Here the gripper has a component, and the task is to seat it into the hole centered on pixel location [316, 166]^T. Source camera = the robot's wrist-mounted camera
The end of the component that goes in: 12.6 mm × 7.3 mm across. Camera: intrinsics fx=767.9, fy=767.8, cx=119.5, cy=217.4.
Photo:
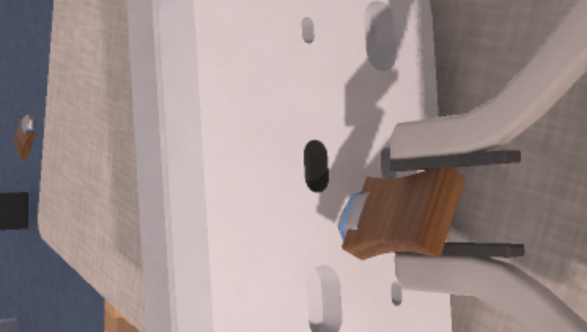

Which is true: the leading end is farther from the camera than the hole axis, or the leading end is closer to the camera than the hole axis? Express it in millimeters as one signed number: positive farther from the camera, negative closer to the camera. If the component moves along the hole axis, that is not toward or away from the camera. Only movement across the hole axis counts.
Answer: -2.5
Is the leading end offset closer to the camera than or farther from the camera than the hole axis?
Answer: Closer
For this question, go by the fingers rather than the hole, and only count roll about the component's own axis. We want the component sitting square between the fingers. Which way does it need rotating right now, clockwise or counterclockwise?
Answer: It needs rotating counterclockwise, by 29.7°.
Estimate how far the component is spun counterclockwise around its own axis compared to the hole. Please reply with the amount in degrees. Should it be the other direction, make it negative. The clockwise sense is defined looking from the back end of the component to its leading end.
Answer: -30.0
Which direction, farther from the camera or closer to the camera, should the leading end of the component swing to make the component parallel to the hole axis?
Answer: Closer
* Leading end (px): (344, 220)
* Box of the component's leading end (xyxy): [337, 209, 351, 231]
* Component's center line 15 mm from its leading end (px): (391, 215)
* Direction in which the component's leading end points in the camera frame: [-0.38, 0.08, 0.92]
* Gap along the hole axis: 10.5 mm
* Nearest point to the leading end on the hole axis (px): (347, 161)
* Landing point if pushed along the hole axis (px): (313, 222)
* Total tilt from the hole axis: 4.9 deg
